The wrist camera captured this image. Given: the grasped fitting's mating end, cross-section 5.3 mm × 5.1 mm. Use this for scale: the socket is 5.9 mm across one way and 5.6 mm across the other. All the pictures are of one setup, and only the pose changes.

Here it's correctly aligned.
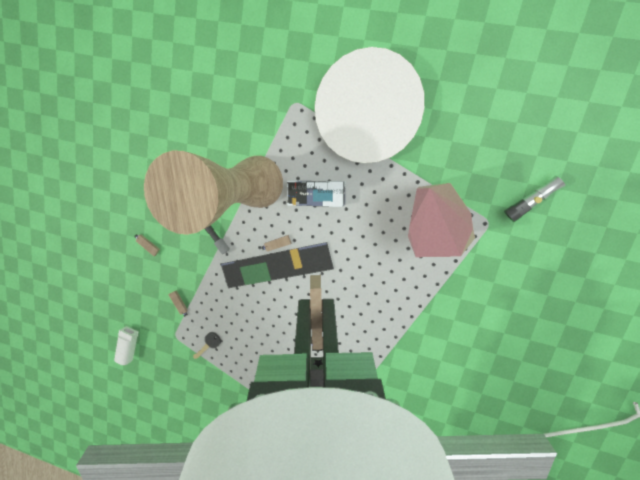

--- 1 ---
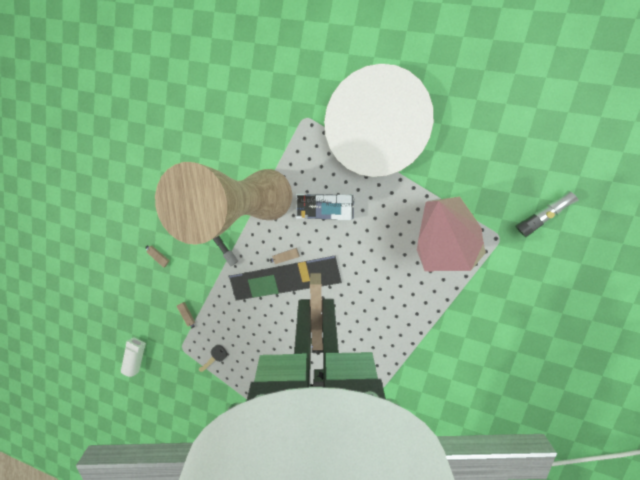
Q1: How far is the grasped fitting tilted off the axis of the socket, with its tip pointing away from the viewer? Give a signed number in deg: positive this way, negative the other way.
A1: -3
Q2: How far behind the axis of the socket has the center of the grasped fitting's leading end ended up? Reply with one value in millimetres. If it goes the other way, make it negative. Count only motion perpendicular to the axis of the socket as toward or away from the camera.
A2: 2.5
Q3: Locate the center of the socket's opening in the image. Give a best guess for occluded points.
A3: [322, 375]
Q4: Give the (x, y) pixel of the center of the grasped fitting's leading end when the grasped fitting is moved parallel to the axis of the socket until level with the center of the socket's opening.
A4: [318, 371]
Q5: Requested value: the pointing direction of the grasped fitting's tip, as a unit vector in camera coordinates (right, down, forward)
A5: [0.02, 0.95, 0.31]
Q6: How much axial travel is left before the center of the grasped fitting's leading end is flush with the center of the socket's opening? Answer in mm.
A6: 11.1 mm

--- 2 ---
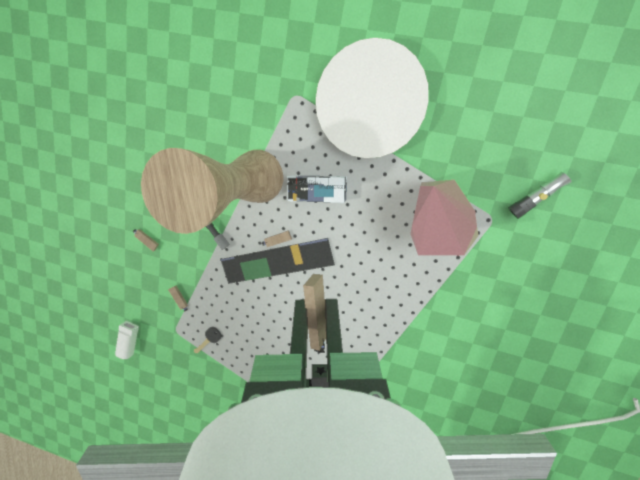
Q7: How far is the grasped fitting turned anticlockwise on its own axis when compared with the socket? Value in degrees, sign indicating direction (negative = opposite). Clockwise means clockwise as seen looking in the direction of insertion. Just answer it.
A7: -21
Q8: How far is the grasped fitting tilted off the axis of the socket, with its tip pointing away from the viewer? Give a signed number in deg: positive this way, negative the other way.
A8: -6
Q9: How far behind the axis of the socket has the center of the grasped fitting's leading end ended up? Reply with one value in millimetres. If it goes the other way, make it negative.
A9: 2.3
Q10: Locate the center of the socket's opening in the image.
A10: [320, 370]
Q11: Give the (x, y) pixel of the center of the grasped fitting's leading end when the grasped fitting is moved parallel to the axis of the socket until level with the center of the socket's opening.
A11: [320, 366]
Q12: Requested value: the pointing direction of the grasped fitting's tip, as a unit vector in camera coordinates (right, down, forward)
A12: [0.08, 0.94, 0.34]
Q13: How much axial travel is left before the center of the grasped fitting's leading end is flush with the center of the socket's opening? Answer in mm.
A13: 9.7 mm
